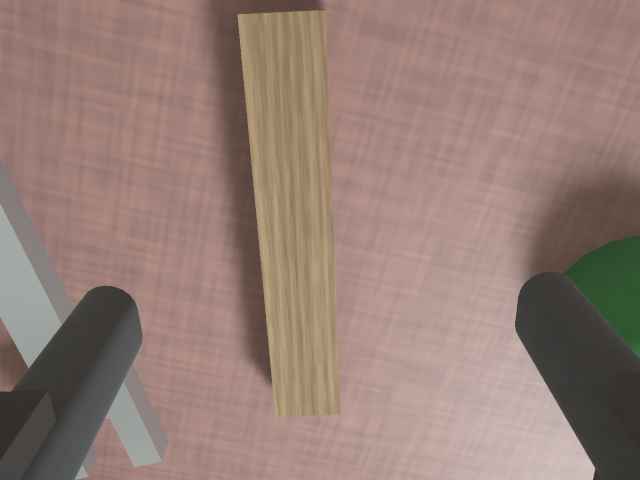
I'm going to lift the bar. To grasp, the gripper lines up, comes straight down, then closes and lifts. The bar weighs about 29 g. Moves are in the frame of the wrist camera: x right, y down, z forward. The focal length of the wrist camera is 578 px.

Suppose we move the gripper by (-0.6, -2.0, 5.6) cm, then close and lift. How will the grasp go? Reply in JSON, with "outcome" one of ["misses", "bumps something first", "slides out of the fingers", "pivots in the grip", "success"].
{"outcome": "success"}
